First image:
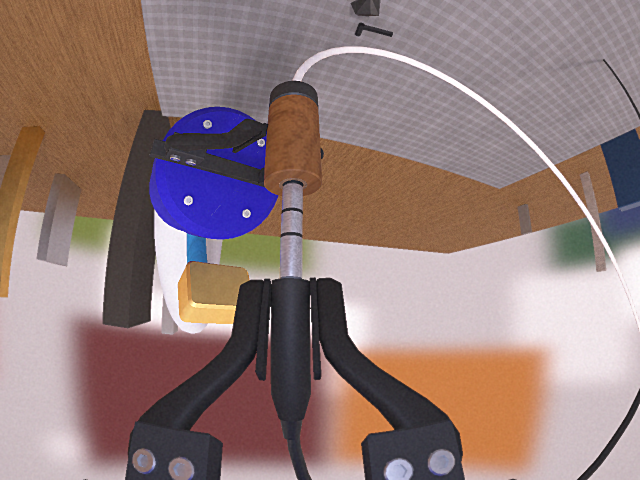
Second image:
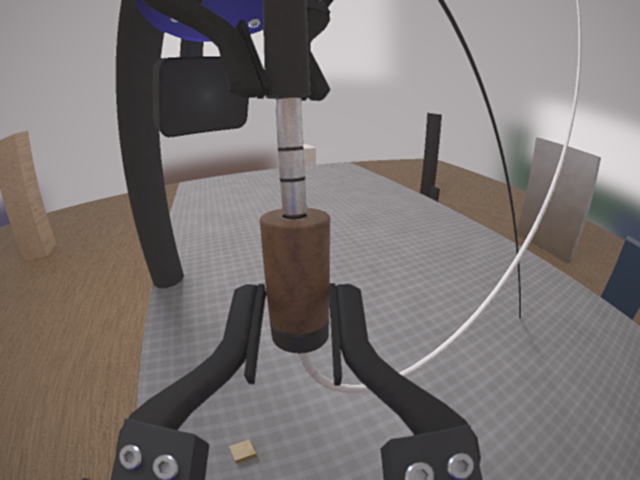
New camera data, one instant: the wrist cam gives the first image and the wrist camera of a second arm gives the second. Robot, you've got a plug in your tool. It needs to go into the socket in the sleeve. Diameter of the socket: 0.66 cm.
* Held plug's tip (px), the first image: x=293, y=185
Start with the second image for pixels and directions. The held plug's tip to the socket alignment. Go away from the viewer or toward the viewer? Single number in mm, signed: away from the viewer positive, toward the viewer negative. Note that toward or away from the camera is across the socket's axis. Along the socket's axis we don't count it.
0.0
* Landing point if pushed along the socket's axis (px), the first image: x=293, y=185
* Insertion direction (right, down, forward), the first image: [-0.04, -0.95, 0.29]
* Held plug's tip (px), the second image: x=294, y=214
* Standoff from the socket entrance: 0.2 mm
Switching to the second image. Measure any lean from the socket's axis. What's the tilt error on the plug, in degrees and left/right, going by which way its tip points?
2° right
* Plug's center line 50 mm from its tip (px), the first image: x=290, y=354
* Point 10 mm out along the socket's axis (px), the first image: x=293, y=214
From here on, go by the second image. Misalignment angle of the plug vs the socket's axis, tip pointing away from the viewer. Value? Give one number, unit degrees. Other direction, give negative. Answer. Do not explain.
0
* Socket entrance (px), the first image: x=293, y=185
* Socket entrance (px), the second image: x=294, y=215
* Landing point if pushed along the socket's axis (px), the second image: x=294, y=215
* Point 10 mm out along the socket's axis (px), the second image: x=293, y=177
